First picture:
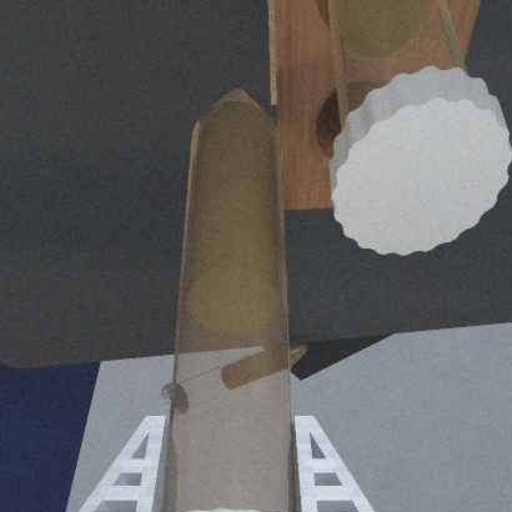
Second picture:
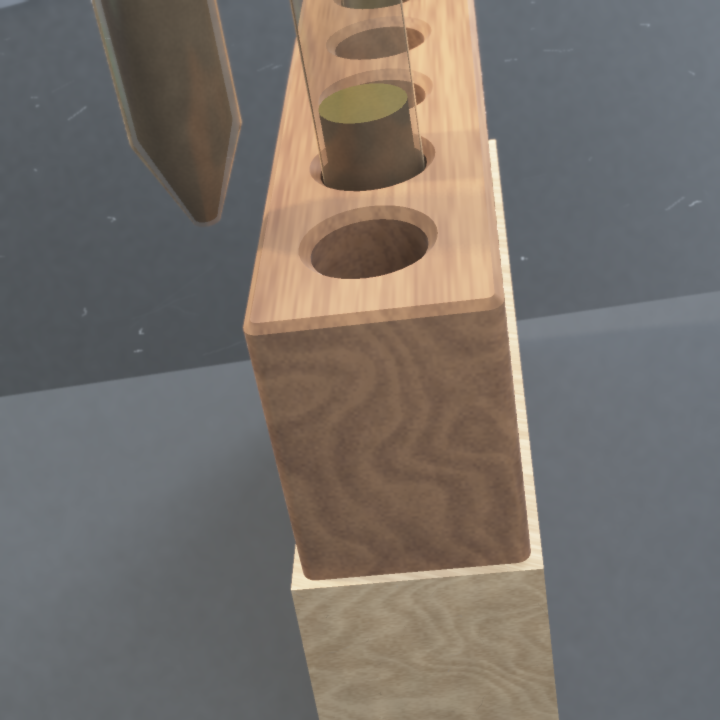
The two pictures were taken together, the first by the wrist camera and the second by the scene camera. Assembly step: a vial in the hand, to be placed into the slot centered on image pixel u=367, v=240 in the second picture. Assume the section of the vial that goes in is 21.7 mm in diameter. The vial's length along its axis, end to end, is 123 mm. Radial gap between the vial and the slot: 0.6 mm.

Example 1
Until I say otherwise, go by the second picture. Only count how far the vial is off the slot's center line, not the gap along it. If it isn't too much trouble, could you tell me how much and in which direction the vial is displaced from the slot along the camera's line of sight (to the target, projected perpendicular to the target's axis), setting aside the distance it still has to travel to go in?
16.9 mm away from the camera
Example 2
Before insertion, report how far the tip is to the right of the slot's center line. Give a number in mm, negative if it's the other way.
-29.8
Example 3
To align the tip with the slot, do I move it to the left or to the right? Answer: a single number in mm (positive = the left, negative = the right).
-29.8
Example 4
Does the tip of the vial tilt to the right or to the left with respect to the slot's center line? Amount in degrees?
left, 1°
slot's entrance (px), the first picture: (357, 129)
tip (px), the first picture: (237, 99)
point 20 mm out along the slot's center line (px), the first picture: (363, 178)
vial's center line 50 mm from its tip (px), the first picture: (234, 239)
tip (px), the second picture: (206, 220)
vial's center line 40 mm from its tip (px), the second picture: (161, 29)
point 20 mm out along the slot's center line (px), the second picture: (351, 146)
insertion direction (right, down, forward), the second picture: [0.15, 0.80, 0.57]
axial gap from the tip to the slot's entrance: 2.4 mm
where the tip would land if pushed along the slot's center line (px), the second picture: (209, 230)
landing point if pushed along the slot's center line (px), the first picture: (237, 94)
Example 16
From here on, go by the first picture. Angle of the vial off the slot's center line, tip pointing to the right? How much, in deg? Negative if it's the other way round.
-1
